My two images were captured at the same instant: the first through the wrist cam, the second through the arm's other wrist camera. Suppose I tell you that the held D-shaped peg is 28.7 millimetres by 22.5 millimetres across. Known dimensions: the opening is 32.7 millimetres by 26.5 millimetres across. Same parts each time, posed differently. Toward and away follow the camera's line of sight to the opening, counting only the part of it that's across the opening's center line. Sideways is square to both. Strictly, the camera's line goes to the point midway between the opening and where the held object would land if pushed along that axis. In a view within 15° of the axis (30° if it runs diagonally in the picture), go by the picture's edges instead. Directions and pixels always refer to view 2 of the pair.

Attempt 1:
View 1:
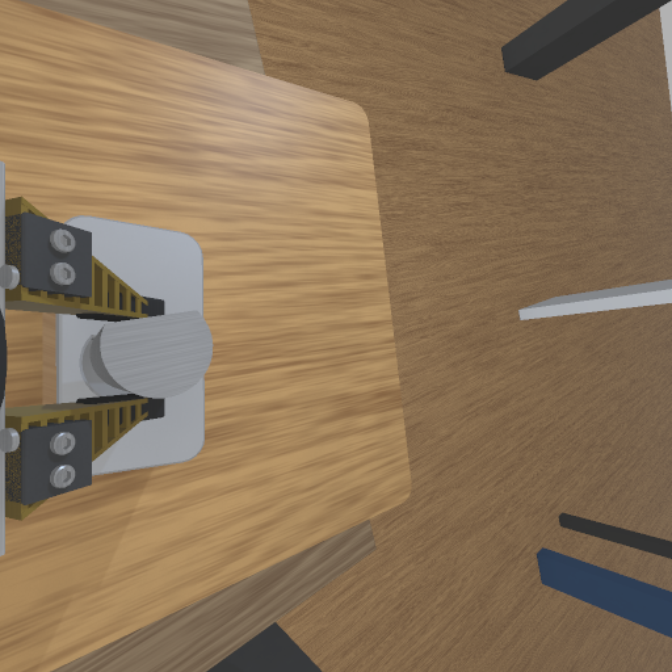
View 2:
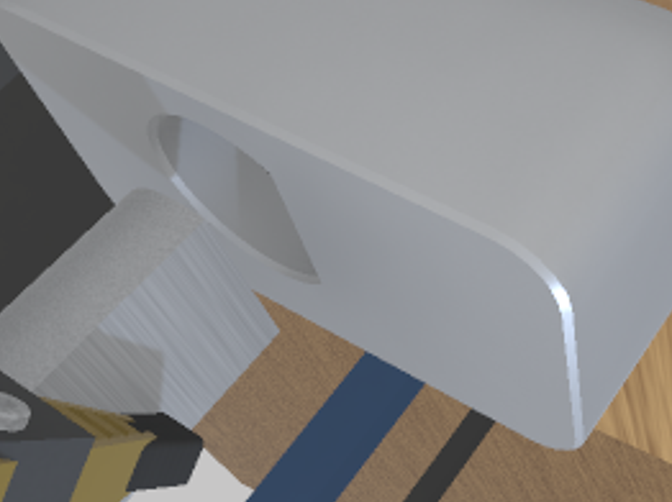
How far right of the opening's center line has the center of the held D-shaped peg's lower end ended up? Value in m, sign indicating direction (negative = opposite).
0.0021
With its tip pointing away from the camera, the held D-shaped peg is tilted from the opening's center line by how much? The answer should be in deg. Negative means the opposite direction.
2
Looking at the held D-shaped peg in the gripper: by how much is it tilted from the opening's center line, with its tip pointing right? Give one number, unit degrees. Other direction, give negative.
2
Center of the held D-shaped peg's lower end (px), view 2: (207, 264)
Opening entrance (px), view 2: (242, 204)
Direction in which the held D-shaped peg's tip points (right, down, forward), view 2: [0.54, -0.74, 0.41]

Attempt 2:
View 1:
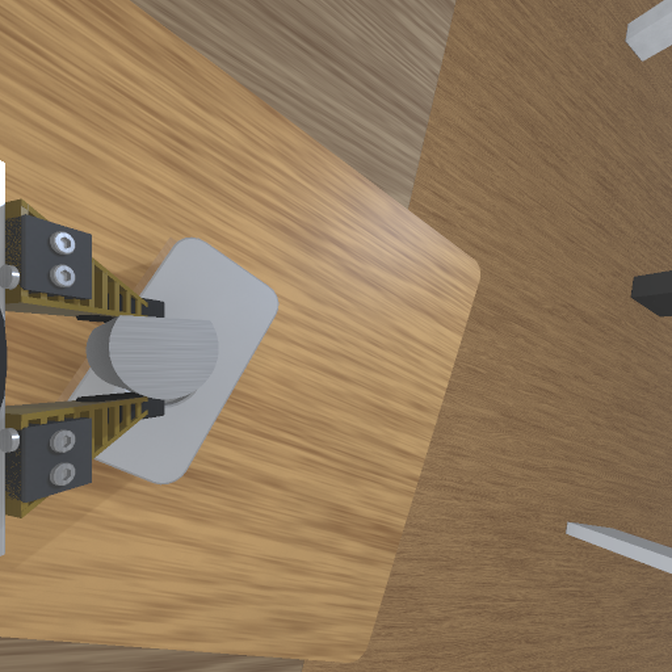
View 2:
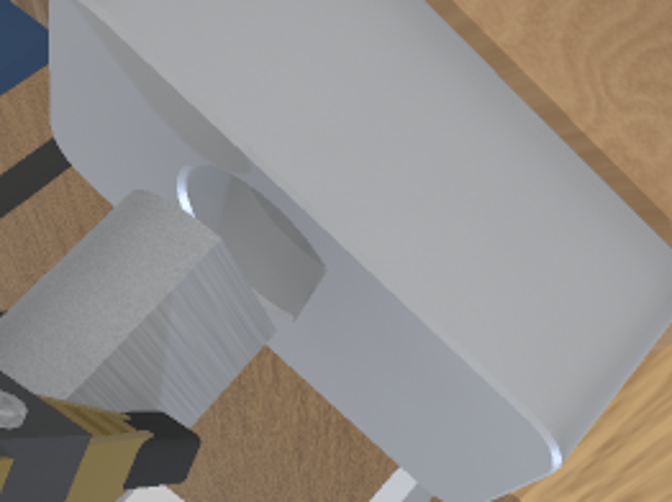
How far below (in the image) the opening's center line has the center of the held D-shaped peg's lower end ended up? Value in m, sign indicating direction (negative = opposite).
-0.0034
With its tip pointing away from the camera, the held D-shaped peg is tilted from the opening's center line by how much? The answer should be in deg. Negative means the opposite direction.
-6
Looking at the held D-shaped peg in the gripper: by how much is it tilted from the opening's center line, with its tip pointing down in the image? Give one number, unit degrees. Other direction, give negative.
-5
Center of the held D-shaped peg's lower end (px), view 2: (210, 264)
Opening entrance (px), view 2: (258, 252)
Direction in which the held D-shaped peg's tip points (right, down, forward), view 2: [0.56, -0.75, 0.35]

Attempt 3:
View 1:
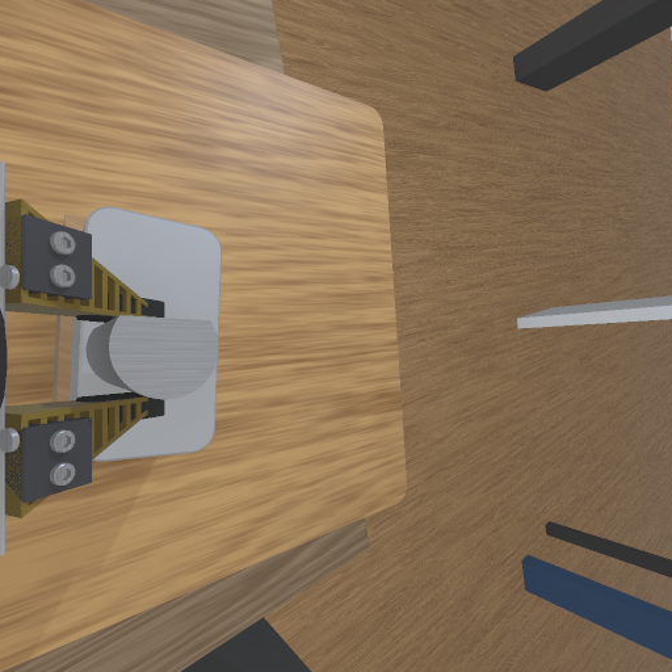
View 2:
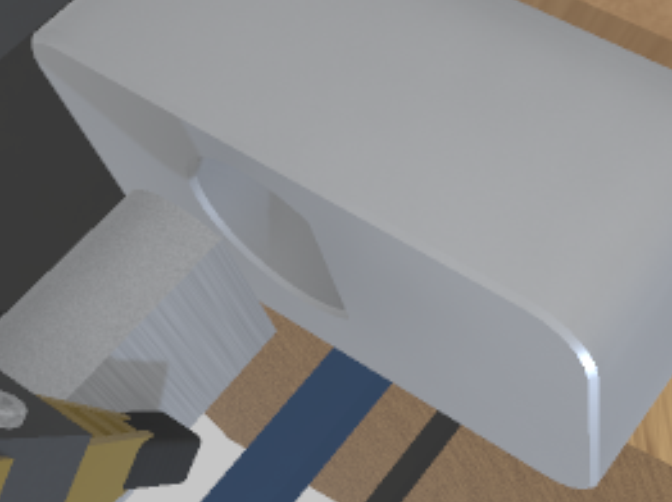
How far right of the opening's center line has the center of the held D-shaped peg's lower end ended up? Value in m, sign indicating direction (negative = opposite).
-0.0048
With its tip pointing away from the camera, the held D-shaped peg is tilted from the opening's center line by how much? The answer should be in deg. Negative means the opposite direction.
0
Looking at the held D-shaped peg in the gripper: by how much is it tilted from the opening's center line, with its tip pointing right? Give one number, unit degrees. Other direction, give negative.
0
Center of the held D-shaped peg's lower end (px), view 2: (210, 264)
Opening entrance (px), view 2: (276, 242)
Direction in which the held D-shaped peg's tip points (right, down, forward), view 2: [0.56, -0.75, 0.35]
